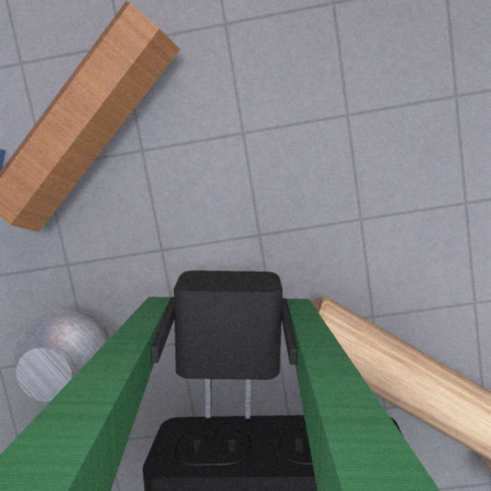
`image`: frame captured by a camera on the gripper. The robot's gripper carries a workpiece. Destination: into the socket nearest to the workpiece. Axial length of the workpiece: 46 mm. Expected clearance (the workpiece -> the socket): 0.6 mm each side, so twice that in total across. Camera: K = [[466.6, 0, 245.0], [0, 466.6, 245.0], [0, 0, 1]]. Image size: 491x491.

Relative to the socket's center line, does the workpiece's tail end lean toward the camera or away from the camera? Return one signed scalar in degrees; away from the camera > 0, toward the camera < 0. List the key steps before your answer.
If it were straight, the workpiece would be seen about 61° from end-on
It's seen about 56° from end-on
Its tail end leans 61 - 56 = 5° toward the camera, so its tip points away from the camera
So: -5

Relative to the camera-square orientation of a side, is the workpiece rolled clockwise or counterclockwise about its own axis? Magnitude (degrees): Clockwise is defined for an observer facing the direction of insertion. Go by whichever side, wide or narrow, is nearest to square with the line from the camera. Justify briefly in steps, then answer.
Across its tip, its midline runs from (206, 412) to (249, 413)
Square to the camera, that would run from (206, 413) to (249, 413)
So it's rolled about 2° clockwise
So: Clockwise, 2°

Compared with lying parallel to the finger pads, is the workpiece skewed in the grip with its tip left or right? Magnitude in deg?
0°

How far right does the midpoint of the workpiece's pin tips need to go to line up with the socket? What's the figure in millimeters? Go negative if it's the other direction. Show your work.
Tip at (228, 413), socket at (213, 446)
Gap along the axis ≈ 18.2 mm
Pushed straight in, it lands at (231, 463)
Its miss has a component of 16.8 px right
Scale that way ≈ 2.92 px/mm
Offset = 16.8 / 2.92 = 5.8 mm
So: -5.8

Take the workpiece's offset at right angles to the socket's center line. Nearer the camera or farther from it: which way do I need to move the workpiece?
Farther from it.

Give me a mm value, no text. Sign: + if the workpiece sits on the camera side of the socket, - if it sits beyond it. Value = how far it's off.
11.0
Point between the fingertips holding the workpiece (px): (229, 303)
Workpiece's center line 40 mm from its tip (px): (228, 298)
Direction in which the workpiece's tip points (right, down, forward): [-0.01, 0.97, 0.25]
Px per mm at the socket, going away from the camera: 1.6
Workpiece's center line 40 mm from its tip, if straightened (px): (221, 294)
